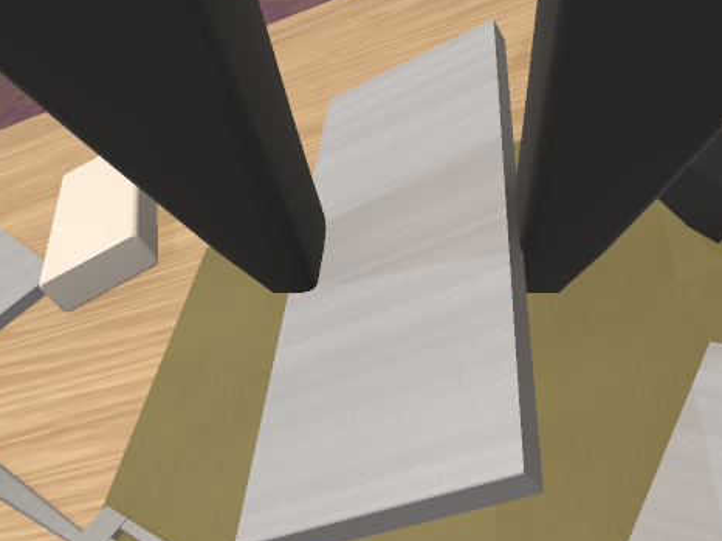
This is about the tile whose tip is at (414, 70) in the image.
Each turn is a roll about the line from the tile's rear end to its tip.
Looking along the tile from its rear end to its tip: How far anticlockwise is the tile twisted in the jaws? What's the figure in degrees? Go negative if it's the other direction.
28
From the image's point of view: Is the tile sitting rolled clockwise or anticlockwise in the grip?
Anticlockwise
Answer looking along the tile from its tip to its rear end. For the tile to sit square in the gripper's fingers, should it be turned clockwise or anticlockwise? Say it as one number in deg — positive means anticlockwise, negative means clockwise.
28
